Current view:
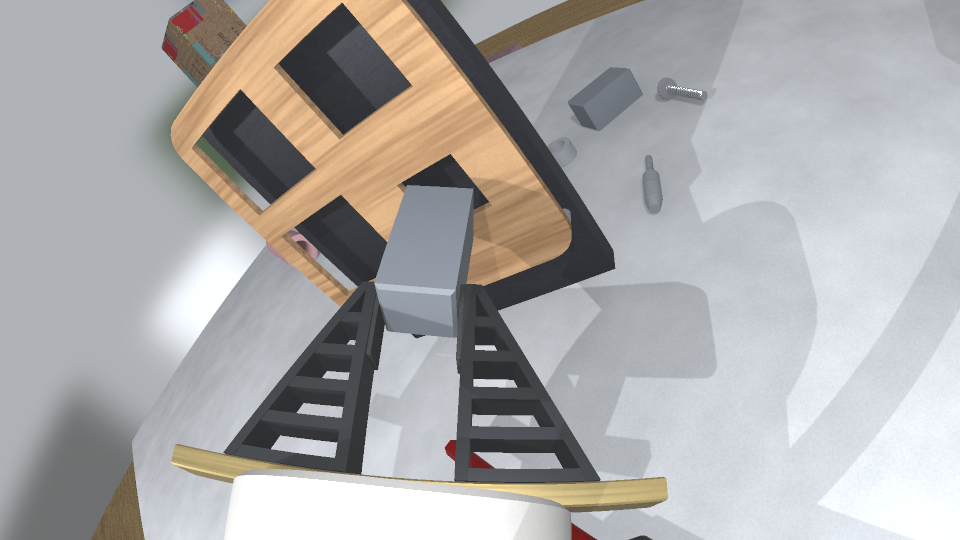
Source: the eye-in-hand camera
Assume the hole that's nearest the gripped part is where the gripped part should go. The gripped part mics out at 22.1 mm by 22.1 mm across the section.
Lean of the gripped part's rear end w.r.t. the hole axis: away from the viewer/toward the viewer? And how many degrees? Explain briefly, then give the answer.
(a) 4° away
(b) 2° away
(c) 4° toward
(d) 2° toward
Tip at (442, 210)
30 mm back along its center line: (426, 274)
If it were straight, that would be at (422, 270)
The difference has a component of 2.5 px away from the viewer
At about 2.26 px/mm, that's 2.5 / 2.26 = 1.1 mm
Its rear end leans asin(1.1 / 30) = 2° that way, so its tip points toward the viewer
Answer: b

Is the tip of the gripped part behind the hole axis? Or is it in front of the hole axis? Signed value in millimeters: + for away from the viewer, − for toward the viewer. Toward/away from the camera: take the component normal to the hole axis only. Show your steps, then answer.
Tip at (442, 210), hole at (444, 195)
Gap along the axis ≈ 7.5 mm
Pushed straight in, it lands at (446, 197)
Its miss has a component of 1.4 px away from the viewer
Scale that way ≈ 2.21 px/mm
Offset = 1.4 / 2.21 = 0.6 mm
Answer: +0.6

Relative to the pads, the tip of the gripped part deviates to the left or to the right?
right

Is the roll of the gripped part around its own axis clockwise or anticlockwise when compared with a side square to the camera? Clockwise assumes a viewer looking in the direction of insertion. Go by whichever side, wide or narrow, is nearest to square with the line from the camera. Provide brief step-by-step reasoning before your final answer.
Across its tip, its midline runs from (414, 208) to (470, 211)
Square to the camera, that would run from (414, 203) to (469, 216)
So it's rolled about 13° anticlockwise
Answer: anticlockwise

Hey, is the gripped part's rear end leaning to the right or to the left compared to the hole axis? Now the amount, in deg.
3° right

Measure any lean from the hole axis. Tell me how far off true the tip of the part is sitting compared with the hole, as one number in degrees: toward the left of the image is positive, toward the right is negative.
3°
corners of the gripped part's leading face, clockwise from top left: (411, 185), (470, 189), (470, 232), (416, 229)
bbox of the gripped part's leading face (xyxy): [411, 185, 470, 232]
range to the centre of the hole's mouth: 16.6 cm
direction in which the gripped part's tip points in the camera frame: [0.10, -0.74, 0.67]
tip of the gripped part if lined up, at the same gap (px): (439, 207)
